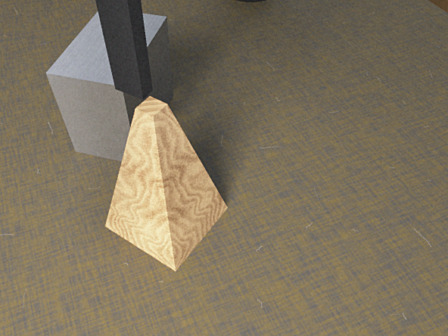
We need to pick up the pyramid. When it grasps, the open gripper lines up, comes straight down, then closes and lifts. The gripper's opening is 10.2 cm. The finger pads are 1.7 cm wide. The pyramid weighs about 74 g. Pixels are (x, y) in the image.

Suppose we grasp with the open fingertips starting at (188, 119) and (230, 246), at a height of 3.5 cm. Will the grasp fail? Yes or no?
Yes
